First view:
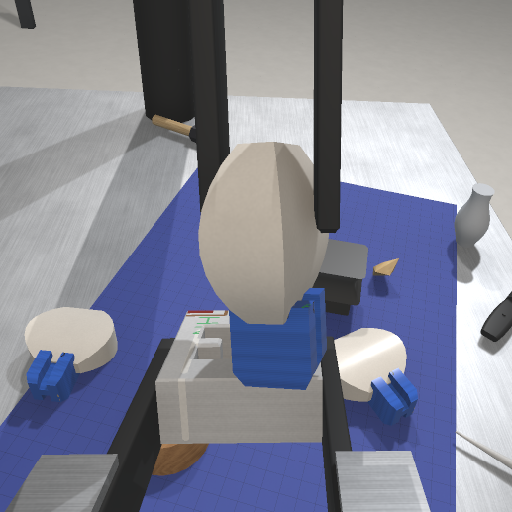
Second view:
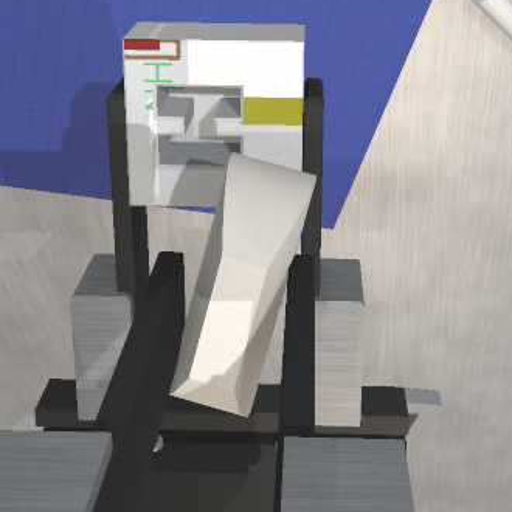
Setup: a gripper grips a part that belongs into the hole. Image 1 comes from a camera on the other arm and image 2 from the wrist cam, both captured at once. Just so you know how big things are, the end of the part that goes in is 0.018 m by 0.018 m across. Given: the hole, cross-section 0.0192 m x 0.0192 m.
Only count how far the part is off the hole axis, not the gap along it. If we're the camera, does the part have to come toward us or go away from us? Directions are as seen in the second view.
toward us
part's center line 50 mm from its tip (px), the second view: (231, 314)
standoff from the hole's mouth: 0.003 m
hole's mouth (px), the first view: (233, 340)
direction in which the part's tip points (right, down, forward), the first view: [0.05, 0.99, 0.11]
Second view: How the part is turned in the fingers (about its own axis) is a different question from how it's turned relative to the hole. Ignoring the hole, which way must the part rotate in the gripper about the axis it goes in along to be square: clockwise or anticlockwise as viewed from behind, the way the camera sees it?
anticlockwise
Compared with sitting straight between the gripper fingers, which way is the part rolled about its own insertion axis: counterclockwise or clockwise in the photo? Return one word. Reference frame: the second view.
clockwise
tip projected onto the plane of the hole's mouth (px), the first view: (283, 386)
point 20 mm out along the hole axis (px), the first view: (230, 273)
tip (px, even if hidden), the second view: (260, 227)
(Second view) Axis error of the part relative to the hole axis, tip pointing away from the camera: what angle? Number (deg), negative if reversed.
+9
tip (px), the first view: (283, 375)
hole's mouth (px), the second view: (198, 127)
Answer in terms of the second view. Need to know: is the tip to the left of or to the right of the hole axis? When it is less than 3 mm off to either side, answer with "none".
right
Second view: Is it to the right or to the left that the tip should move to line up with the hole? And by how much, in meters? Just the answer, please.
left, 0.019 m
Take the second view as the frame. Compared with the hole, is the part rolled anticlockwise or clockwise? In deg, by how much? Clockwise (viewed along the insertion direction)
clockwise, 14 deg
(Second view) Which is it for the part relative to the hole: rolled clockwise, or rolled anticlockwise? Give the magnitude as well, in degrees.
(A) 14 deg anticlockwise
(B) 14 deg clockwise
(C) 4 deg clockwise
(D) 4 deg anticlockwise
B
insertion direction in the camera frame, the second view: [0.02, -0.26, 0.96]
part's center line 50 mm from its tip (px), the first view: (272, 162)
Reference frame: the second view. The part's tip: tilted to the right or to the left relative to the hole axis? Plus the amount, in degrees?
right, 4 deg
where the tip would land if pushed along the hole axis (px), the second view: (261, 221)
